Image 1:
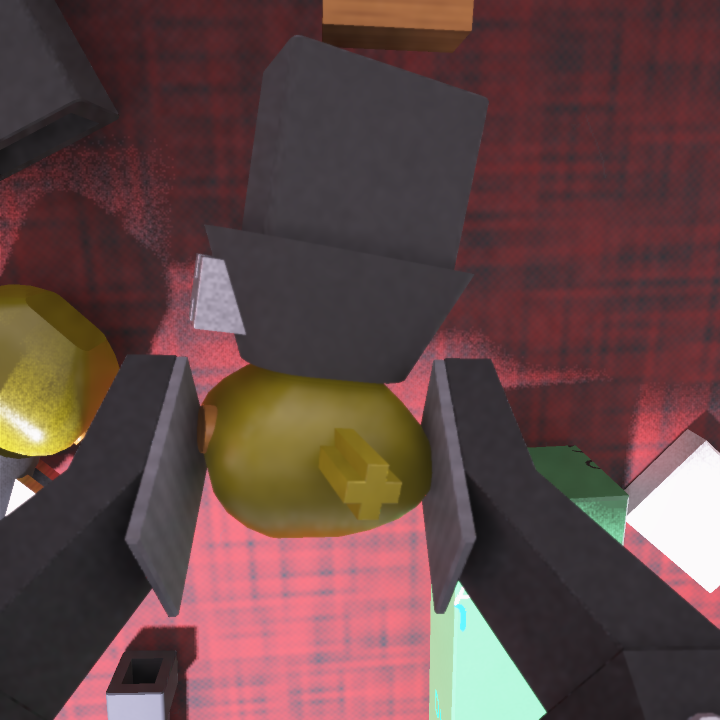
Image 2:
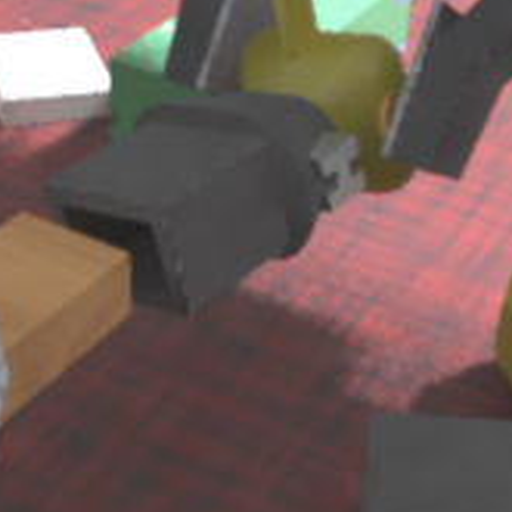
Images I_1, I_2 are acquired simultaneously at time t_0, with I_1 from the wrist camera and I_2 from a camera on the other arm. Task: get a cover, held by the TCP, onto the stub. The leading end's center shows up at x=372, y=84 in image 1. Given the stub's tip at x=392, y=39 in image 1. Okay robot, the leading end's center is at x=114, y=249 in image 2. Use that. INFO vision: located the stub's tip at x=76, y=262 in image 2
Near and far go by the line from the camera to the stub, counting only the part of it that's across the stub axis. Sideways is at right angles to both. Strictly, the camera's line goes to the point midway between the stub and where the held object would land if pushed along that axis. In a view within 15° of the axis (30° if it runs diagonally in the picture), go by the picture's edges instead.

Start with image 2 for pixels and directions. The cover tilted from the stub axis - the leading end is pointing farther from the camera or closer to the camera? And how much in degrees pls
Farther, 10°
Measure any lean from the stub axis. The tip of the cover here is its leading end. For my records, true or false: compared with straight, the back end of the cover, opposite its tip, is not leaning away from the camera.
True
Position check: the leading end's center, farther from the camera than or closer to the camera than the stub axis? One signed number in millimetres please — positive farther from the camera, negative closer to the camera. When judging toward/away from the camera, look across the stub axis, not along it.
-2
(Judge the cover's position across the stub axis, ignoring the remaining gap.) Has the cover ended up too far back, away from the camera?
No
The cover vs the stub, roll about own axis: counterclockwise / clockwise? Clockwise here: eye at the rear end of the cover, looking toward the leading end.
Clockwise
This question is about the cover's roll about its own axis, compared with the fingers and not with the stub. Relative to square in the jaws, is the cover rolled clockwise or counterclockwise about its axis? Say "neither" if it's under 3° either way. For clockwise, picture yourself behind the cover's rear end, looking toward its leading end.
Clockwise
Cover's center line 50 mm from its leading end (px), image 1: x=314, y=426
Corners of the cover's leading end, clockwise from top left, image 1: x=293, y=31, x=493, y=98, x=427, y=121, x=261, y=72
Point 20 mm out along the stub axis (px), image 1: x=387, y=191
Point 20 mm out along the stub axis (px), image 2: x=155, y=203
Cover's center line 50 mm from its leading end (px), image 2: x=319, y=115
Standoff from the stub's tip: 6 mm
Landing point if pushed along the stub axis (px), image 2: x=90, y=267
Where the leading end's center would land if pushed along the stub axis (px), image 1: x=373, y=38
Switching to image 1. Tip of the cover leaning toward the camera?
No
